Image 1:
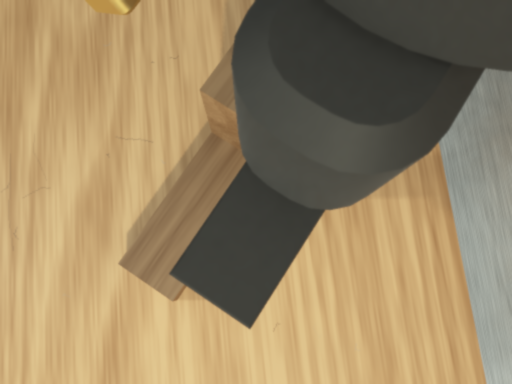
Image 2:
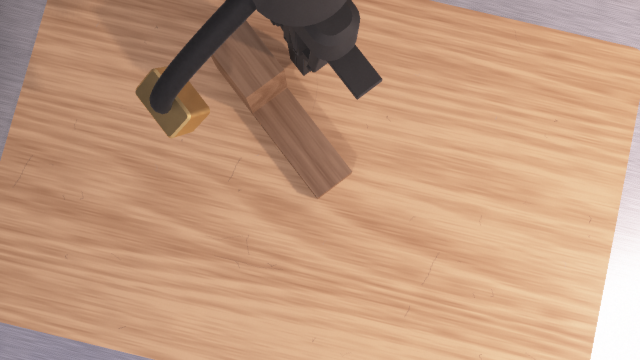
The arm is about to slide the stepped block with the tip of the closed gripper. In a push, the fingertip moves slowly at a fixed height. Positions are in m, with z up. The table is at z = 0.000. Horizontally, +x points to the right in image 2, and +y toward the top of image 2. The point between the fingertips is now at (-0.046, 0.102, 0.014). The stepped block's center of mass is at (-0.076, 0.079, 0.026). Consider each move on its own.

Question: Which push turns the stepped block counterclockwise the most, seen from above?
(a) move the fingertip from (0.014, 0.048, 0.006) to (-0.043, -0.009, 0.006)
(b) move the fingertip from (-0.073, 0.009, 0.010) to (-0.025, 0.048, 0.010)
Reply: (b)

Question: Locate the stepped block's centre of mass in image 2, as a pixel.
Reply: (262, 88)
